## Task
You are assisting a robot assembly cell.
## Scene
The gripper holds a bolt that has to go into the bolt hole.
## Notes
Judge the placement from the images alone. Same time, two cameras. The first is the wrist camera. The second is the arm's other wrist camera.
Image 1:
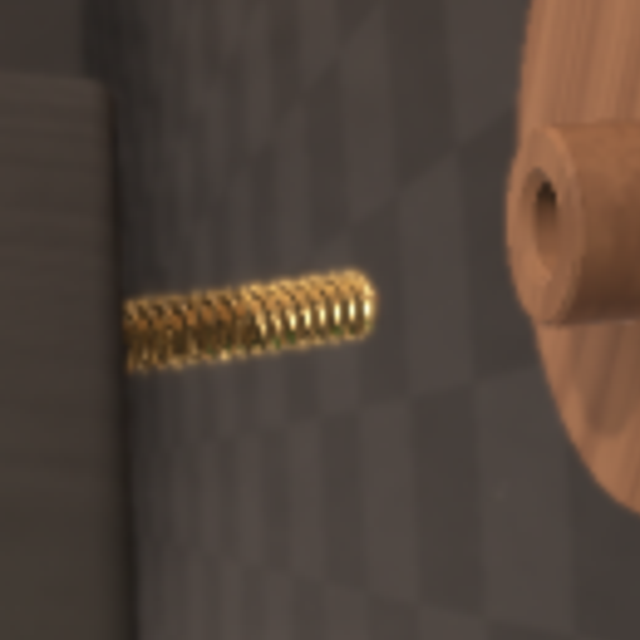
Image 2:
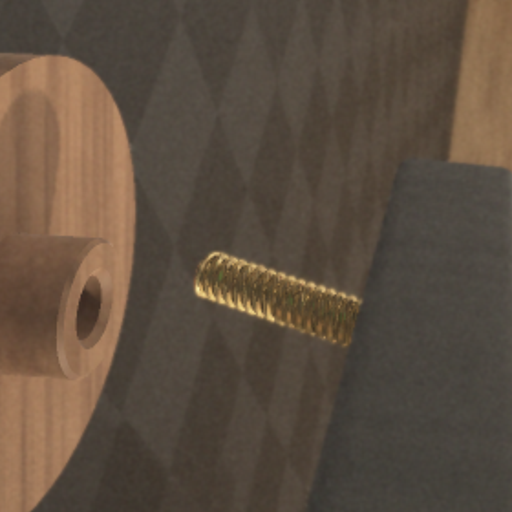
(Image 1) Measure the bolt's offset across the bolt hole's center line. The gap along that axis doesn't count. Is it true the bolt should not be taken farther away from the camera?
Yes
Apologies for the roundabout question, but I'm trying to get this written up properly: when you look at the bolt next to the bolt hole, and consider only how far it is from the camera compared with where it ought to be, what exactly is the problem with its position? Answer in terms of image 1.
It's too far from the camera
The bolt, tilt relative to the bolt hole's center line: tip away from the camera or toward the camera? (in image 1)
Away
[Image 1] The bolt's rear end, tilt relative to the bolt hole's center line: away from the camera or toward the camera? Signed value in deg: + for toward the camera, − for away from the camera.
18.3
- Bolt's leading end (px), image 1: [360, 304]
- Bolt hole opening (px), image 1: [538, 226]
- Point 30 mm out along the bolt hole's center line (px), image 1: [18, 240]
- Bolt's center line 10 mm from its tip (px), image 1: [205, 326]
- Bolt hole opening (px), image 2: [95, 308]
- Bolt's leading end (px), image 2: [207, 273]
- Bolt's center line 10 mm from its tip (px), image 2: [305, 306]
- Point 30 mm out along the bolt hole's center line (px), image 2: [431, 329]
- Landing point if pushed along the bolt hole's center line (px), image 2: [89, 266]
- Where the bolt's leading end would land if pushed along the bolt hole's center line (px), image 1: [531, 294]
